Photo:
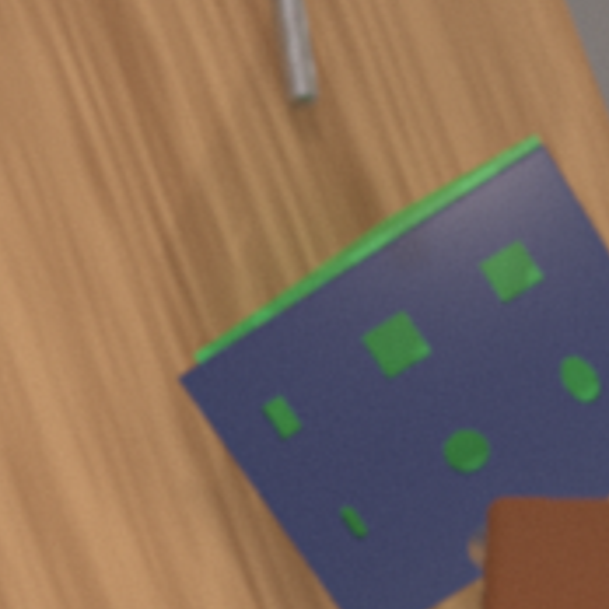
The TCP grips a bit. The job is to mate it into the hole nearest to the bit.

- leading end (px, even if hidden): (491, 546)
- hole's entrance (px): (466, 452)
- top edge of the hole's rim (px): (466, 430)
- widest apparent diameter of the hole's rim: 45 px
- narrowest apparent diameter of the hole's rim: 44 px
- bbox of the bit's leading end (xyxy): [472, 526, 509, 566]
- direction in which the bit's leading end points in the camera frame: [-0.33, 0.04, 0.94]
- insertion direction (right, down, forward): [-0.06, -0.17, 0.98]

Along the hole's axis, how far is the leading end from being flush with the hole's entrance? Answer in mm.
Can't tell exactly from nearly end-on: probably 27 to 50 mm. A look from the side would settle it.
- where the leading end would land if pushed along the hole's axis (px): (481, 458)

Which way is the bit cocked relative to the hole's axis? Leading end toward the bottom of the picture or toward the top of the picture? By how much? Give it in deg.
Unclear from this view: somewhere between 19° up and 62° down. A closer look or another angle would help.

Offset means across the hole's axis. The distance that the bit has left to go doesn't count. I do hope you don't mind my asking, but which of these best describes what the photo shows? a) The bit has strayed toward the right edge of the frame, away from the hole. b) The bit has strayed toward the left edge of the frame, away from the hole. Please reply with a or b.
a

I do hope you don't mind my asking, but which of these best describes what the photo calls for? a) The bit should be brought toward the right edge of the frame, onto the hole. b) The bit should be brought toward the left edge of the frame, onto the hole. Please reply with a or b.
b

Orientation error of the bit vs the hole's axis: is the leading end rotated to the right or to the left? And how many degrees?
Hard to tell from this view: somewhere between 66° left and 15° right. I'd look again from closer, or from another side.
